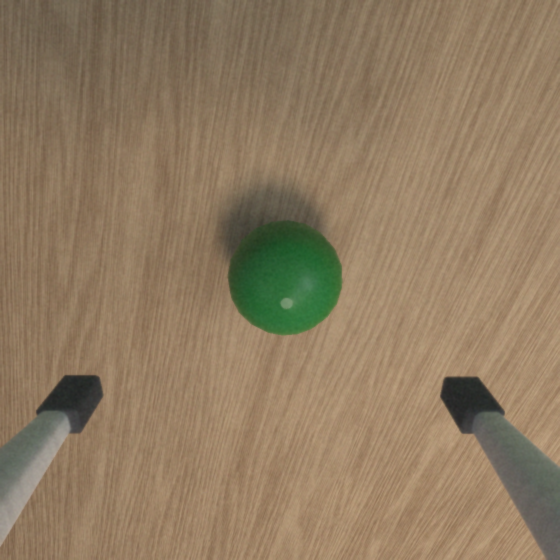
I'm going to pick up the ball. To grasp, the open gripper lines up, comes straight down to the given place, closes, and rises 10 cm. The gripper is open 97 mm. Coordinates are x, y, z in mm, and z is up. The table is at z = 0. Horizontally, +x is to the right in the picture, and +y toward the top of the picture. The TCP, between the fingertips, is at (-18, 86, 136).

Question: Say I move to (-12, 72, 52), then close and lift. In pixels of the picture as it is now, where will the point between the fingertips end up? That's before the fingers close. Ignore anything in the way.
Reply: (287, 301)

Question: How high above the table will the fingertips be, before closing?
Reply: 52 mm

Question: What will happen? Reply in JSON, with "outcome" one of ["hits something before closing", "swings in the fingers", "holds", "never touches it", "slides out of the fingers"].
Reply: {"outcome": "slides out of the fingers"}

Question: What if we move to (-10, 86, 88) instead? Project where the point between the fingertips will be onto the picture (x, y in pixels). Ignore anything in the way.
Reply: (294, 310)

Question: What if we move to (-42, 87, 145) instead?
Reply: (183, 405)

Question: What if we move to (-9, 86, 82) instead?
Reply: (297, 302)

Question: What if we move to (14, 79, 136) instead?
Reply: (382, 404)
